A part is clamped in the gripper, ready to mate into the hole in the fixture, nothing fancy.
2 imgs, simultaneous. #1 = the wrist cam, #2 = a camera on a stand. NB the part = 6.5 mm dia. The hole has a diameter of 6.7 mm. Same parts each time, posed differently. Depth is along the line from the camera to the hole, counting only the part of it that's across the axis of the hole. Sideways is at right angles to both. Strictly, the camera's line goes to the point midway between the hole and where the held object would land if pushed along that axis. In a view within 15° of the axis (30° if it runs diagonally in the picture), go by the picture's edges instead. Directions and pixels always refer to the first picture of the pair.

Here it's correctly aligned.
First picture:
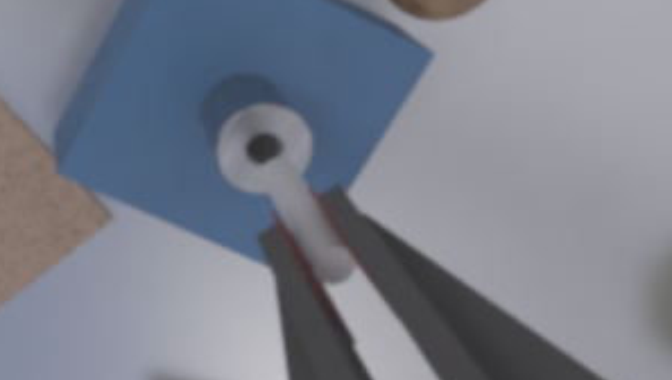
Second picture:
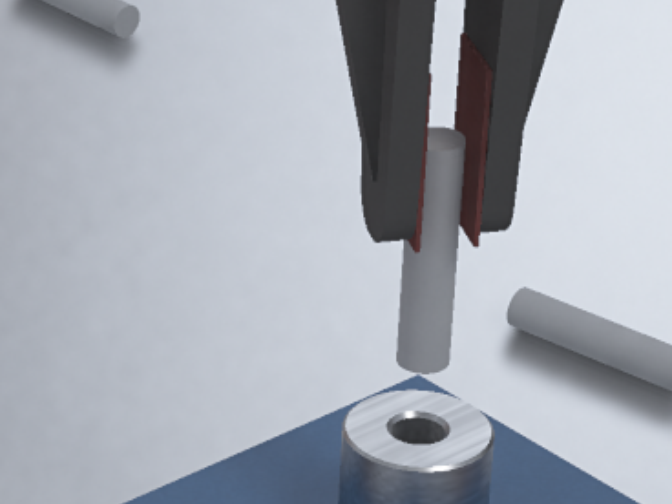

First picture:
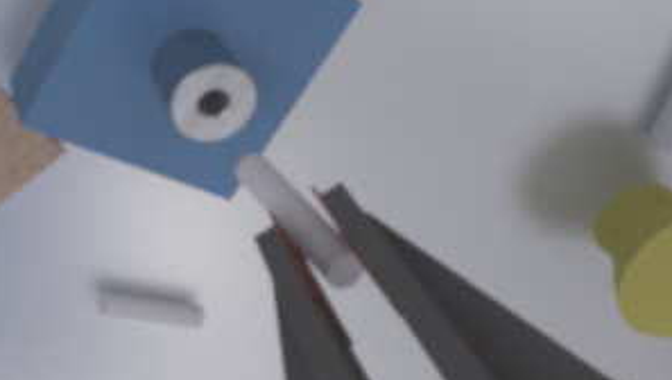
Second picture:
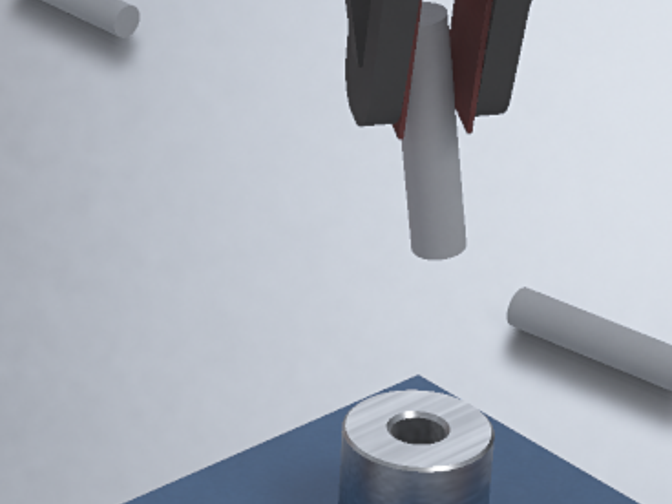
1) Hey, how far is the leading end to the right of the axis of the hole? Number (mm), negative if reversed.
0.0
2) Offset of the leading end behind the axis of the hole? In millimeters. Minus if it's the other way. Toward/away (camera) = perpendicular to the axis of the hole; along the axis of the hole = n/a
-4.2
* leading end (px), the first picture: (252, 169)
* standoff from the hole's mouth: 27.8 mm

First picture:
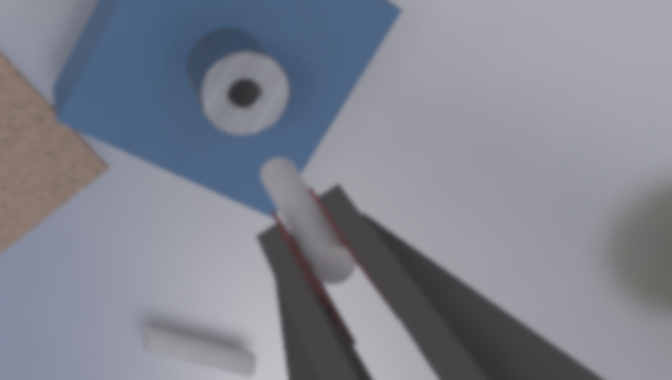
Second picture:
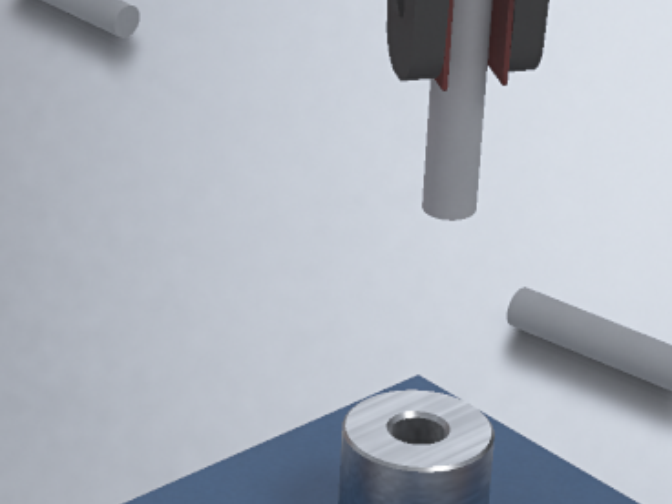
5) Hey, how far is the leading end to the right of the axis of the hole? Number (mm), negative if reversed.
-0.8
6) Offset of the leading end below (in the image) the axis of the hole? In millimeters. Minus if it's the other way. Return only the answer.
3.6
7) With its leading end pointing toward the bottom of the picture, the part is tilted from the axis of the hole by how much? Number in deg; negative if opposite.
0
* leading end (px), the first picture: (278, 173)
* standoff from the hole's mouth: 29.2 mm

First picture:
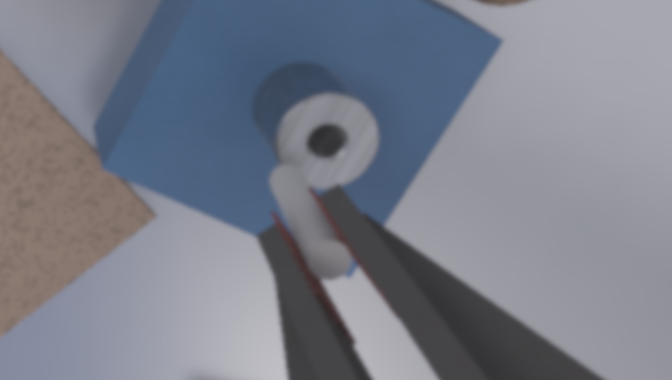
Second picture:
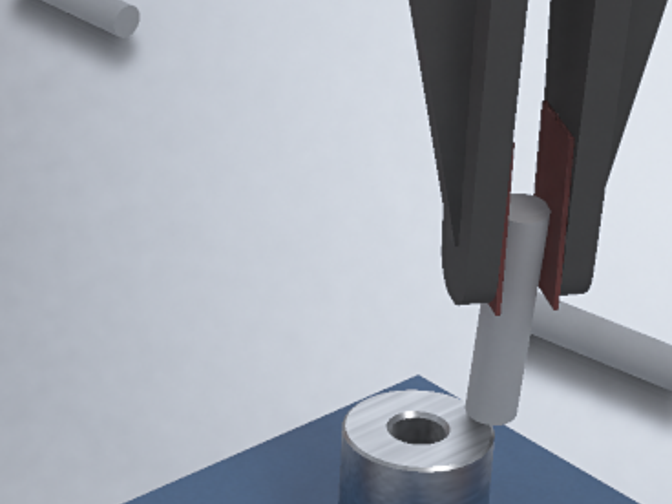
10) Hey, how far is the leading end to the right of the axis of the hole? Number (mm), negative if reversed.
-9.8
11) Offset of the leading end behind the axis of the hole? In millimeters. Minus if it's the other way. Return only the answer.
2.0
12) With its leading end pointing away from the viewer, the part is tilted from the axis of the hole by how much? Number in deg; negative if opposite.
6
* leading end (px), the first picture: (287, 180)
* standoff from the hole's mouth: 0.5 mm
